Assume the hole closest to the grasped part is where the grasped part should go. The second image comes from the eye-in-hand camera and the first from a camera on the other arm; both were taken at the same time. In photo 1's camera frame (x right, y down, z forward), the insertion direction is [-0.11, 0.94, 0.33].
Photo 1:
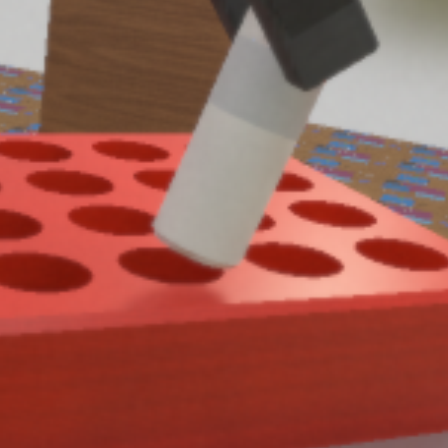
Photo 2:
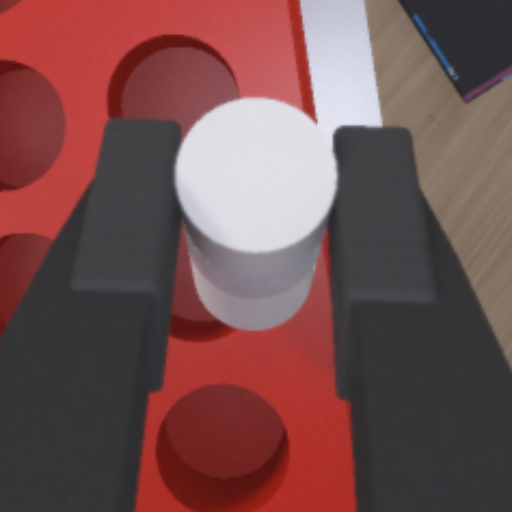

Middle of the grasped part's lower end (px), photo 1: [193, 249]
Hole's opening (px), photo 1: [171, 265]
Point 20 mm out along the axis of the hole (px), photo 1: [188, 130]
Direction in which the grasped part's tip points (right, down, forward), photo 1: [-0.40, 0.89, 0.22]
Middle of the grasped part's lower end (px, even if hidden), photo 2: [252, 273]
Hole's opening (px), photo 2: [197, 275]
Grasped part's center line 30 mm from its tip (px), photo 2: [255, 202]
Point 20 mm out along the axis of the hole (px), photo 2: [190, 295]
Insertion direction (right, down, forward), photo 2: [0.04, 0.02, 1.00]
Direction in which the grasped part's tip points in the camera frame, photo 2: [0.04, 0.32, 0.95]
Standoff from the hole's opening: 5 mm
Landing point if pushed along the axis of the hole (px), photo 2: [252, 269]
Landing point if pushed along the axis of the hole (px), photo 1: [189, 281]
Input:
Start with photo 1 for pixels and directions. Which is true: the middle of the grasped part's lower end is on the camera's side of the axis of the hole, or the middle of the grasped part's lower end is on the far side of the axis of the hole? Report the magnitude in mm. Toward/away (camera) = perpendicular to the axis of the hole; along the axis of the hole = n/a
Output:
Camera's side, 6 mm
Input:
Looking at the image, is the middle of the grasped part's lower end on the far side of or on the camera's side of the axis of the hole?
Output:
Camera's side
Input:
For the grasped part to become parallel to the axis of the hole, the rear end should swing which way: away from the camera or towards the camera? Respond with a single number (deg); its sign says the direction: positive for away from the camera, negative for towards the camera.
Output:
-6.4
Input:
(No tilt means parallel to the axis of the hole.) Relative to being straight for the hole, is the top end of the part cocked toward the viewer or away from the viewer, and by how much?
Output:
Away from the viewer, 6.4°
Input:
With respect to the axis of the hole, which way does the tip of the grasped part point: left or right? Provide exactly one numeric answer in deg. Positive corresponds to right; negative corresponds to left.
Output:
-16.4
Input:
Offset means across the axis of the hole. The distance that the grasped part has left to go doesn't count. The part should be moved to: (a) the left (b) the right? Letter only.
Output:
a
